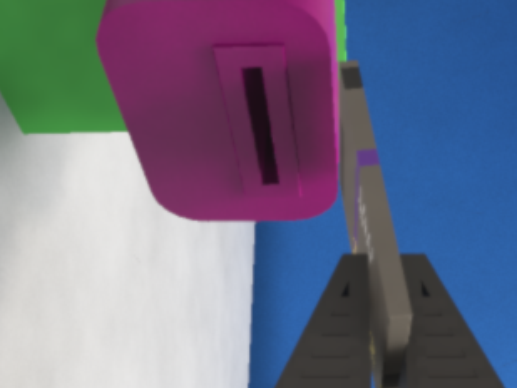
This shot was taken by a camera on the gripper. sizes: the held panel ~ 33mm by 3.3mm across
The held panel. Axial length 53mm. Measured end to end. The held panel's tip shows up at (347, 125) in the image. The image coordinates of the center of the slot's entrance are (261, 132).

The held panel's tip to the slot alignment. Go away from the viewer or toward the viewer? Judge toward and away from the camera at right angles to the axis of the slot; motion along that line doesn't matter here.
Away
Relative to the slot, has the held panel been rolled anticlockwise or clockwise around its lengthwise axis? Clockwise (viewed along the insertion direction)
Clockwise
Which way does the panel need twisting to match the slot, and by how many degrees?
Counterclockwise, 2°
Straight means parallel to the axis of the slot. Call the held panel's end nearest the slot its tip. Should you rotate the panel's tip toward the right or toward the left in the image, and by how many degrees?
Toward the right, 8°
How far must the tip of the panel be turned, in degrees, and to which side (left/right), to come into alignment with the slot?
8 degrees, right
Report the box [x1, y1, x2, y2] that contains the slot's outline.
[240, 68, 279, 185]
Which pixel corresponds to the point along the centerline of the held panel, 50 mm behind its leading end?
(389, 349)
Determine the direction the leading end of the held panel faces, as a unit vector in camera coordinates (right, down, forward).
[-0.13, -0.82, 0.56]
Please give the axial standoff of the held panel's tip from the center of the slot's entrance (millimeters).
1.3 mm
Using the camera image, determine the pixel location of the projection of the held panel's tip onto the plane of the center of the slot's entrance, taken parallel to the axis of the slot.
(347, 120)
